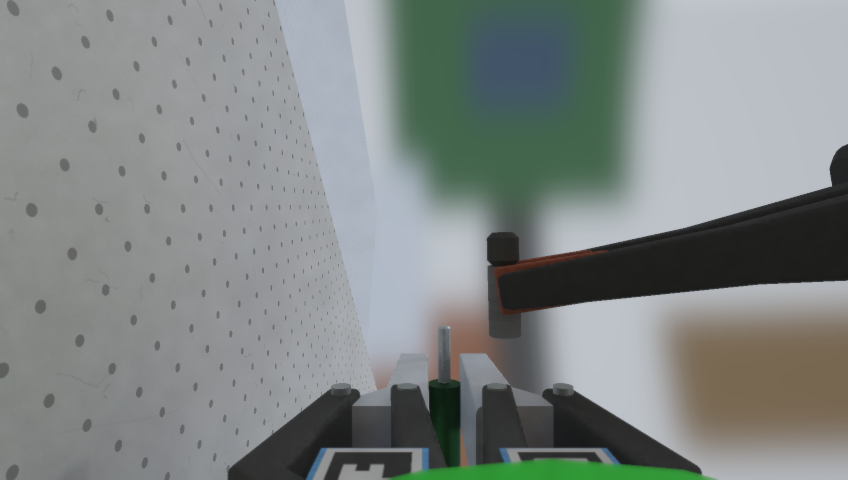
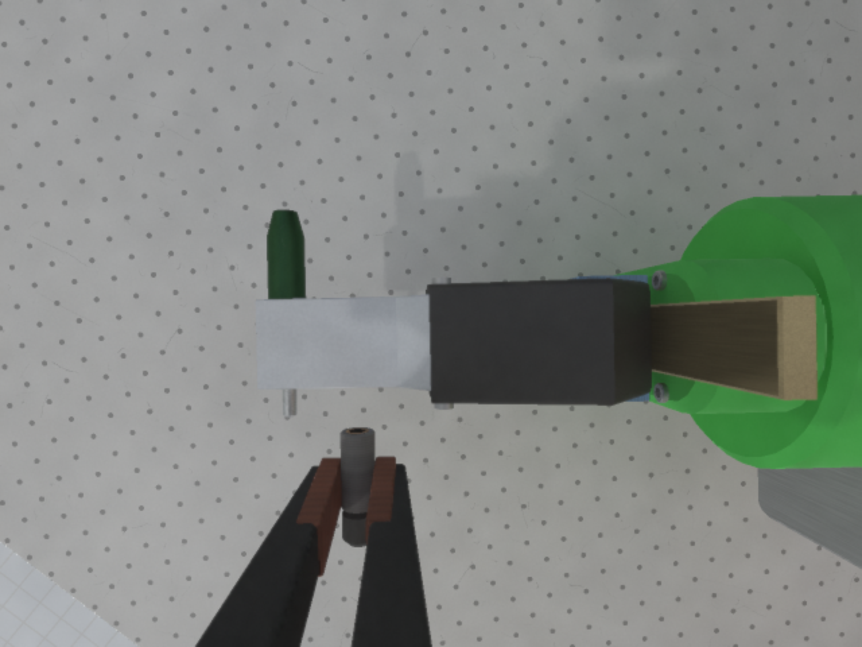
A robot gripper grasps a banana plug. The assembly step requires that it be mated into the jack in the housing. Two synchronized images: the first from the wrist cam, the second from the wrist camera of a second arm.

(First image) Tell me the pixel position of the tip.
[444, 326]

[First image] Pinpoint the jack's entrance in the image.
[505, 336]

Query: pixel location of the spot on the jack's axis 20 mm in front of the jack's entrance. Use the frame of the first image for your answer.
[506, 410]

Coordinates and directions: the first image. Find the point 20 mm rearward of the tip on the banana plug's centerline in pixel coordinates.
[444, 389]

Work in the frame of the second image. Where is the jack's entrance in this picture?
[357, 430]

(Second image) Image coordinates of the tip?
[290, 416]

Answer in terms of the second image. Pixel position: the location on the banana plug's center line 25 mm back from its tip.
[287, 327]

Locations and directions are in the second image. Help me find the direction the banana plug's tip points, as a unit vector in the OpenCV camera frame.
[0.02, 1.00, 0.01]

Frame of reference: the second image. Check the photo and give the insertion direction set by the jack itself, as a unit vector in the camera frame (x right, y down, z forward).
[0.02, 1.00, 0.03]

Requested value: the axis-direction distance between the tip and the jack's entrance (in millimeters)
0.5

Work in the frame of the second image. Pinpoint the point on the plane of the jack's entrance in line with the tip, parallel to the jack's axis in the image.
[290, 418]

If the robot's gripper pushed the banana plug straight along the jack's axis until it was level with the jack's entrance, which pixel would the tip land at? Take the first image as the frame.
[444, 324]

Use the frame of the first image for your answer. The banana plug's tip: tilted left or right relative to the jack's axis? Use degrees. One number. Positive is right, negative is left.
1

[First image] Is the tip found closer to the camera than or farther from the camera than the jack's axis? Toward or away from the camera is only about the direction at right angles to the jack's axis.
farther

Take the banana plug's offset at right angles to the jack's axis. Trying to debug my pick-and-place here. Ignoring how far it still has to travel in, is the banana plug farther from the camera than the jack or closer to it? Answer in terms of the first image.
Farther

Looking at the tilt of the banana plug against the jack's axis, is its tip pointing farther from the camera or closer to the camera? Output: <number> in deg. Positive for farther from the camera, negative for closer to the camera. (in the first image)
0

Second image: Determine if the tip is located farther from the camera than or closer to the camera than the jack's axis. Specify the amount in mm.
19.5 mm farther

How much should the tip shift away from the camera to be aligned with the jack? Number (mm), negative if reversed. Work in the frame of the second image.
-19.5
